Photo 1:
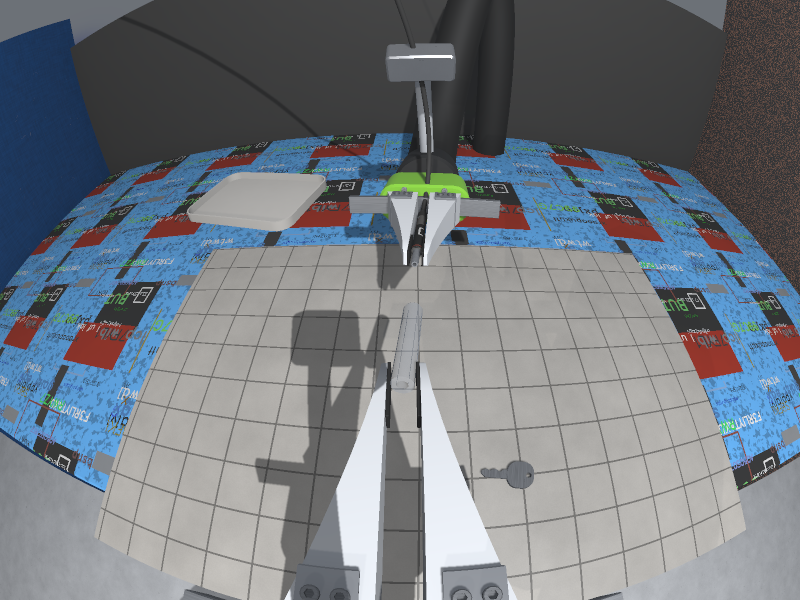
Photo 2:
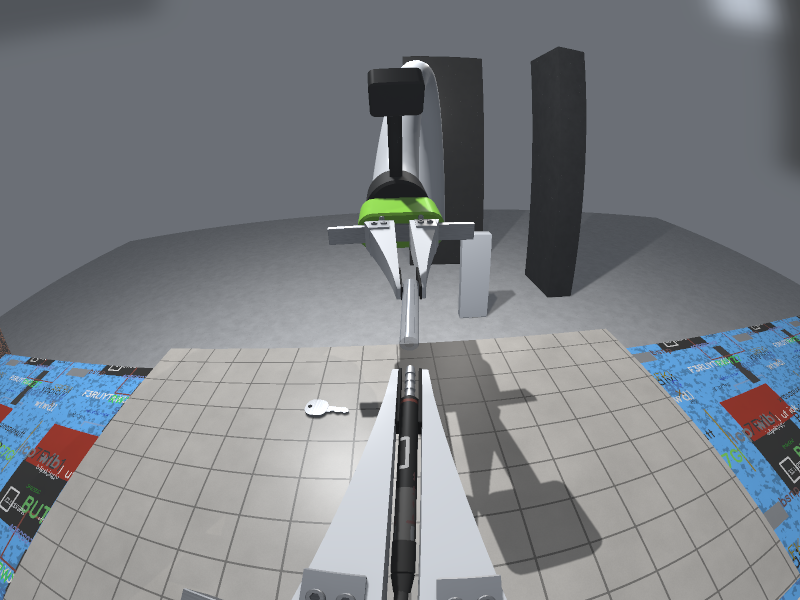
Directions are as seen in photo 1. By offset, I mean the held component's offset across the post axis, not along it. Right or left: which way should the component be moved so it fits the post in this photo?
left
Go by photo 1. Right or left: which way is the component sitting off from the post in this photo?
right
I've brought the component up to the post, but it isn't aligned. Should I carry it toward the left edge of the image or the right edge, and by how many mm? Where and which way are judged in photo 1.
The left edge, 2.8 mm
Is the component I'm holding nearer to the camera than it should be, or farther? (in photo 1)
It's farther than it should be.
